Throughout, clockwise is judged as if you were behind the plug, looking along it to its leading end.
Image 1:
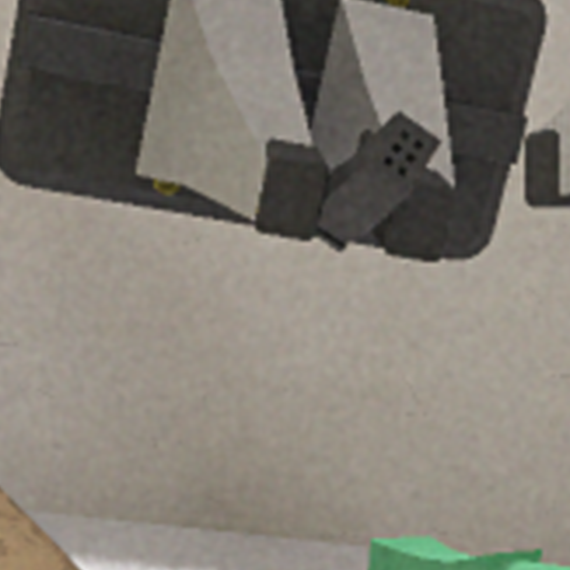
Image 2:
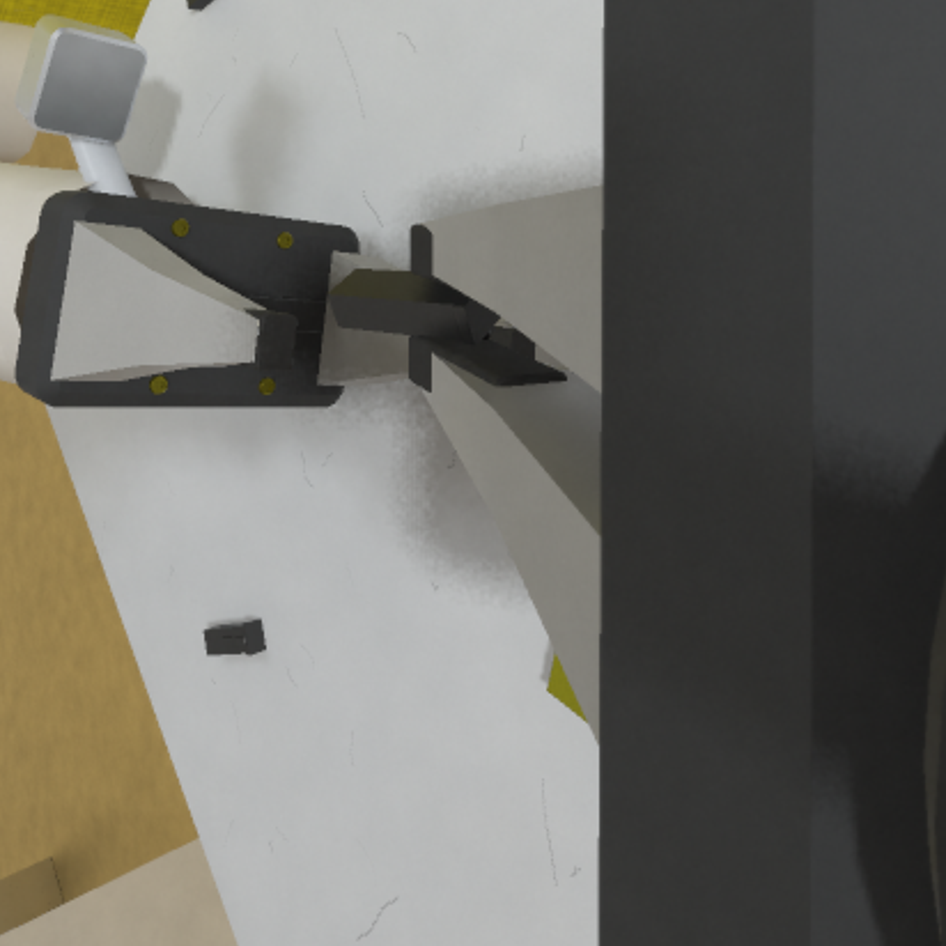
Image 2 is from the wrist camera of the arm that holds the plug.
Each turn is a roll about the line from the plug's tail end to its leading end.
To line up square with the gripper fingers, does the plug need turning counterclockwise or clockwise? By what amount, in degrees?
clockwise, 25 degrees

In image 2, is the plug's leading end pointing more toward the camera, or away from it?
away

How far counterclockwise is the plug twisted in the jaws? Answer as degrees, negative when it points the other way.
25
